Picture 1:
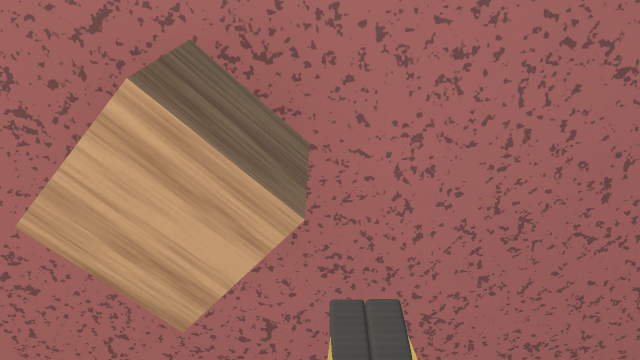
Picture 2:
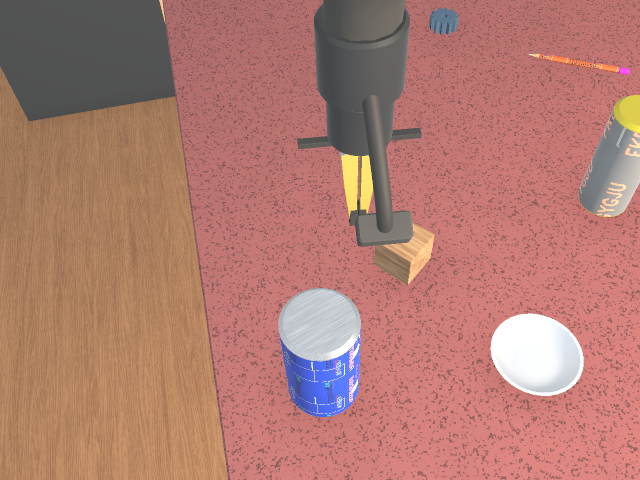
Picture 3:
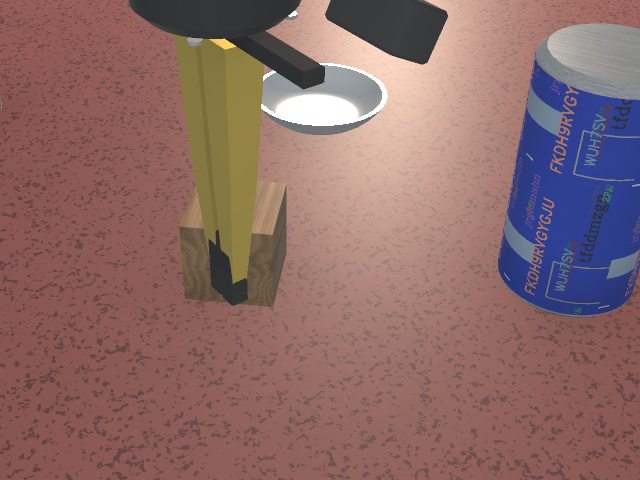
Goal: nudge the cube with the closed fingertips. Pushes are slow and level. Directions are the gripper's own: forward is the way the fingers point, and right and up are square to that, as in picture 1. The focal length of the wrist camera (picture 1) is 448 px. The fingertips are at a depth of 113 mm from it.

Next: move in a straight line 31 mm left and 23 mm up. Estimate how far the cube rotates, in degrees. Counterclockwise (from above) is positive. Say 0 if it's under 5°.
0
